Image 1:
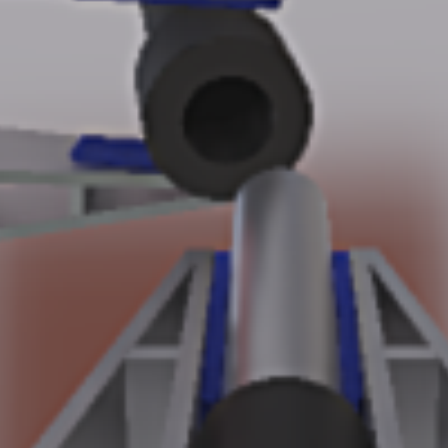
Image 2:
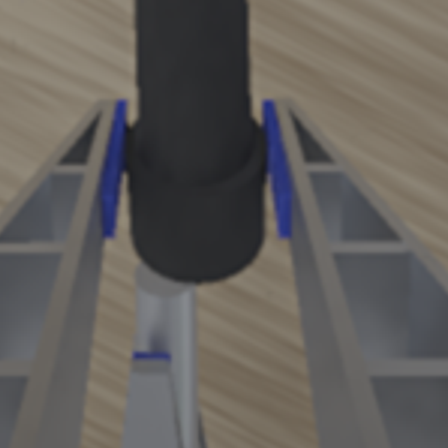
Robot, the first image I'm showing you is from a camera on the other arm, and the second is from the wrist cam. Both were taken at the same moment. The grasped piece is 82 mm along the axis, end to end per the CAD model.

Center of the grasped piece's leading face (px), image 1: (228, 120)
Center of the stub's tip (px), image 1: (280, 212)
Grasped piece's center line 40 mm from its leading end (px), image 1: (194, 21)
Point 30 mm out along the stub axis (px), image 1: (279, 109)
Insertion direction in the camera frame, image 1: [0.01, 0.18, -0.98]
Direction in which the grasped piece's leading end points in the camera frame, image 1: [0.16, 0.16, -0.97]
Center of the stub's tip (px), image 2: (165, 274)
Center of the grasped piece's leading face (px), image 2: (197, 228)
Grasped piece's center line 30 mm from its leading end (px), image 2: (192, 56)
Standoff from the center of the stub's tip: 12.8 mm
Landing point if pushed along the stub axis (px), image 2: (198, 303)
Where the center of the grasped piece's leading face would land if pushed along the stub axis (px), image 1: (224, 165)

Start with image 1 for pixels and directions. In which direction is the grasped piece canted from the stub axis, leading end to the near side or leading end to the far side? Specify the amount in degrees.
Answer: Near side, 1°

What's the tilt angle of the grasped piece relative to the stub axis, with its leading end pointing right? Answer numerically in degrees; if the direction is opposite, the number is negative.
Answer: 9

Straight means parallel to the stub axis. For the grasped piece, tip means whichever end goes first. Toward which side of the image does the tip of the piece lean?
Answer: Right

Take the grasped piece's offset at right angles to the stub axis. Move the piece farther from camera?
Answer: Yes

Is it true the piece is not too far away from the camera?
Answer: Yes
